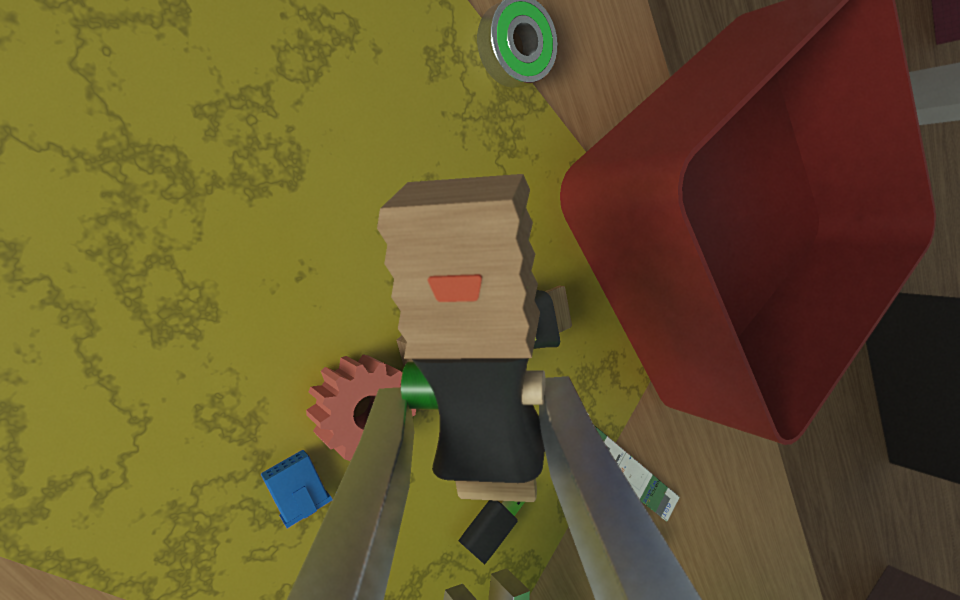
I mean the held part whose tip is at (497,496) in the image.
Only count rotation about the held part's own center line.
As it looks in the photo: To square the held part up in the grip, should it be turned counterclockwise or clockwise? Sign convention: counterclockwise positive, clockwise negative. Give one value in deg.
+13

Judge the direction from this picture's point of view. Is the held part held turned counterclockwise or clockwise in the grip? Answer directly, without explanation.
clockwise

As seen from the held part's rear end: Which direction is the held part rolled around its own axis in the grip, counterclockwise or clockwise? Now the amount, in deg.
clockwise, 13°
